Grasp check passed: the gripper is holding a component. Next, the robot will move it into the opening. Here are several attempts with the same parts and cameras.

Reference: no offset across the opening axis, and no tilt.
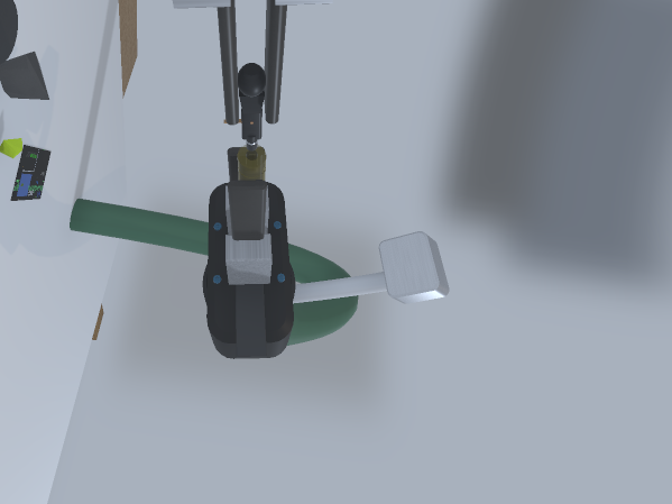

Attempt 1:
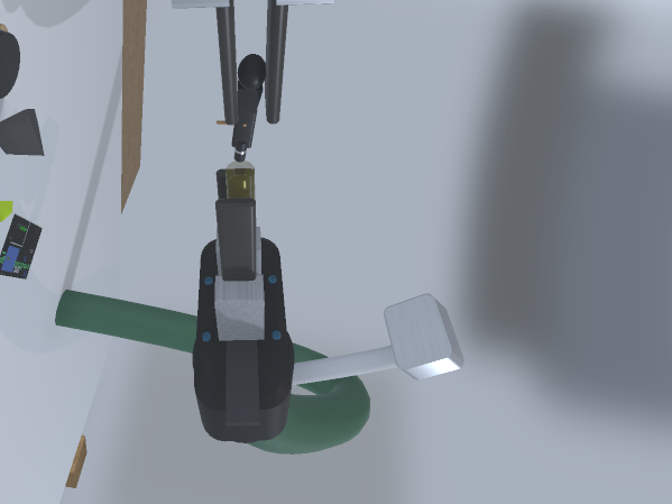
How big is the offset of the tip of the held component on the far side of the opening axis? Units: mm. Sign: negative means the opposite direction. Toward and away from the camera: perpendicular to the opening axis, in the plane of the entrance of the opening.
-1.7
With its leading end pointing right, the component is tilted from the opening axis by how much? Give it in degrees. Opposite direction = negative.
-7
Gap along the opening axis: 9.0 mm

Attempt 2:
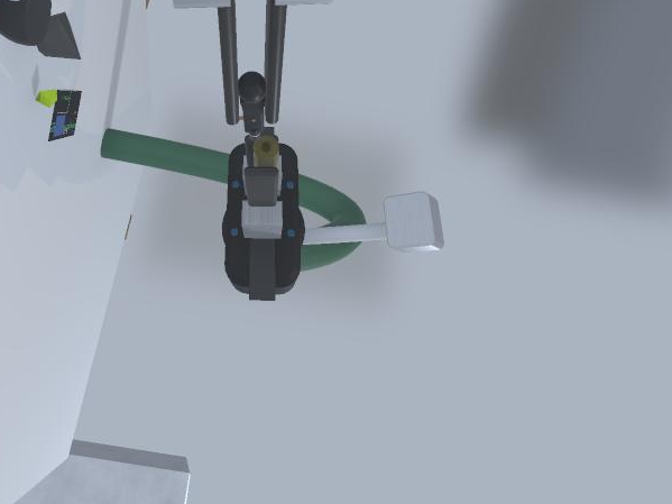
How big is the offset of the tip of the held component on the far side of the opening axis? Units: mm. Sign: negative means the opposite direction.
-6.2
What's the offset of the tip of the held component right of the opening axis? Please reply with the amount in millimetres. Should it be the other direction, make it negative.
-5.0
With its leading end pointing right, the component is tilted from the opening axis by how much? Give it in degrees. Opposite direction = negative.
0
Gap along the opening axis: 28.1 mm

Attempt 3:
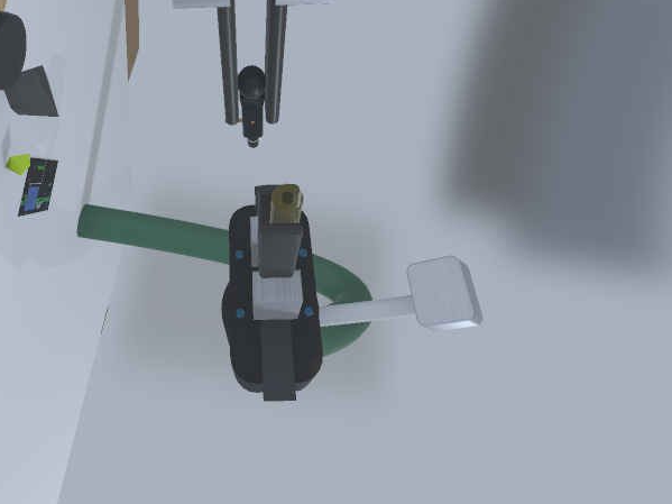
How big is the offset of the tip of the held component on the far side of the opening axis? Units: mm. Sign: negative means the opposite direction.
23.7
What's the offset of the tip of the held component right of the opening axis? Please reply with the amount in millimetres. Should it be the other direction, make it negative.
-15.1
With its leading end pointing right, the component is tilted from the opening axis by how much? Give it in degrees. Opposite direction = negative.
0
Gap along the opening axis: 0.6 mm

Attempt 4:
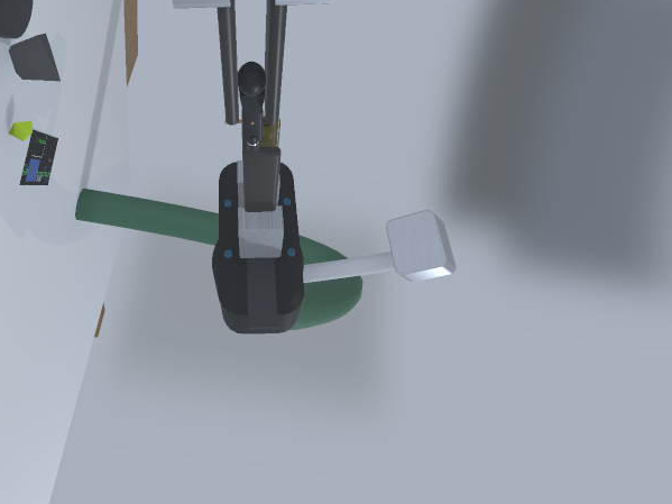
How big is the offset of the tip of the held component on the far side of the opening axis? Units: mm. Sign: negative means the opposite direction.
-15.1
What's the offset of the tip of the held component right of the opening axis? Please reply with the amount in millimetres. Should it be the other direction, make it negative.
-5.6
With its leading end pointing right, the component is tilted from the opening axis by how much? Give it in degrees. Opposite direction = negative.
1
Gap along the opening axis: 2.2 mm

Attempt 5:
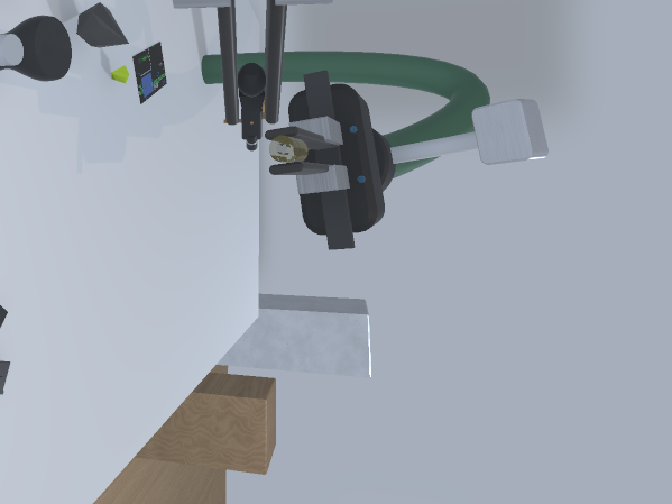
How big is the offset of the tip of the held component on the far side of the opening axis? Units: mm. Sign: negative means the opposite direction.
4.6
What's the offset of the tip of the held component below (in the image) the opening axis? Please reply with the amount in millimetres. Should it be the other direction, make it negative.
1.3
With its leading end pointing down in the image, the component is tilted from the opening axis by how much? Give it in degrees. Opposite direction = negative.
32
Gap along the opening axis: 26.4 mm

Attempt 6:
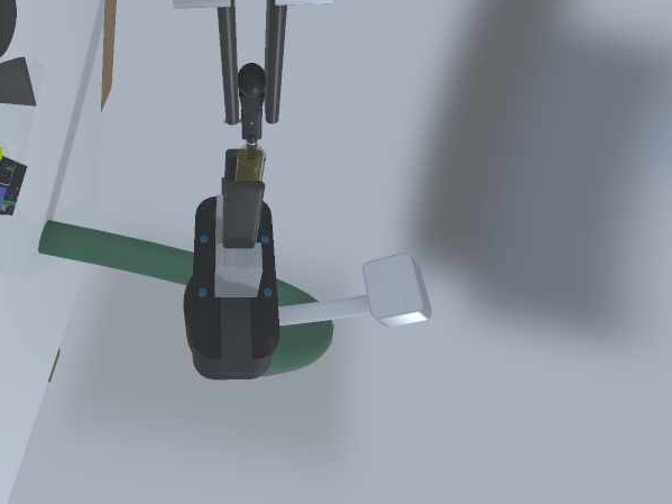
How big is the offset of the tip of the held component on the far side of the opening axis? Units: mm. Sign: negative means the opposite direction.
-1.1
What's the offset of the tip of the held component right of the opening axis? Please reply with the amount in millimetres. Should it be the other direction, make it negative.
-0.4
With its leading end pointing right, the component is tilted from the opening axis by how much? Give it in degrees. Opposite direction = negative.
4
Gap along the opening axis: 7.4 mm

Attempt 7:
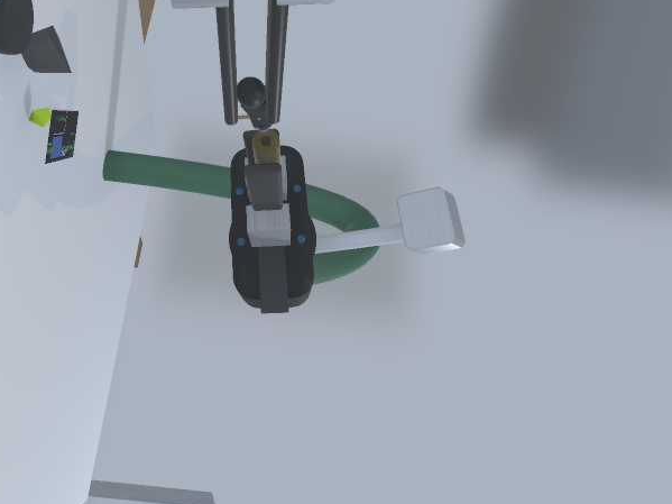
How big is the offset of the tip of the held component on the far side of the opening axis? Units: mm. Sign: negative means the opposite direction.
0.2
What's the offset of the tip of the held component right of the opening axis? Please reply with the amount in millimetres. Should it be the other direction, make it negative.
-0.1
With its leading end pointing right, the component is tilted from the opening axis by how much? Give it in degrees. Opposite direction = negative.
4
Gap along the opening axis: 11.3 mm
